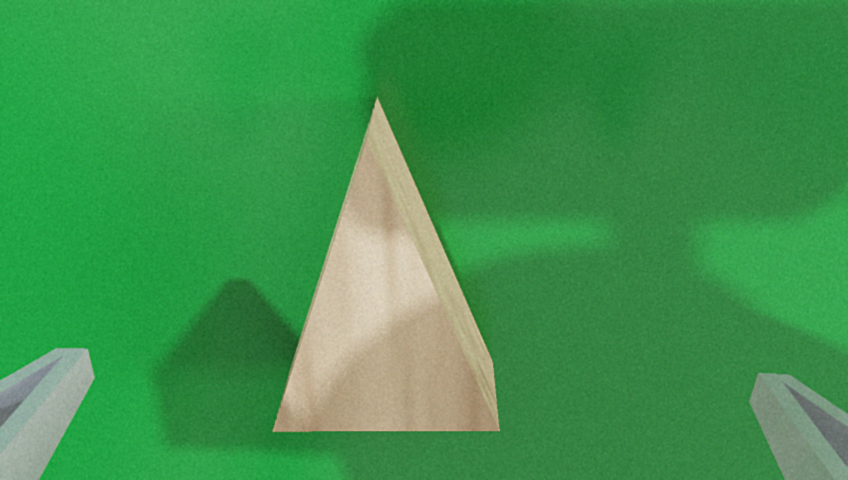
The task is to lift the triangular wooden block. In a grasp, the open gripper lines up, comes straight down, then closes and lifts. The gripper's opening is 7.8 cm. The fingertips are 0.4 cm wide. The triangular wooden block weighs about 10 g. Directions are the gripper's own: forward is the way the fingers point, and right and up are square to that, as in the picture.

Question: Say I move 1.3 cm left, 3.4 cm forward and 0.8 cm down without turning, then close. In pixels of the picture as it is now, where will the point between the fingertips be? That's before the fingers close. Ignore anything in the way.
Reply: (344, 277)

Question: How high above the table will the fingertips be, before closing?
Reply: 0.7 cm

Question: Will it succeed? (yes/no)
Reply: yes

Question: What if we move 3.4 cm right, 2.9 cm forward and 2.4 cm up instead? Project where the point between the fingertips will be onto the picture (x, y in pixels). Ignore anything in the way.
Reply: (682, 113)

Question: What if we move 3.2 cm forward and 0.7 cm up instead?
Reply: (427, 205)
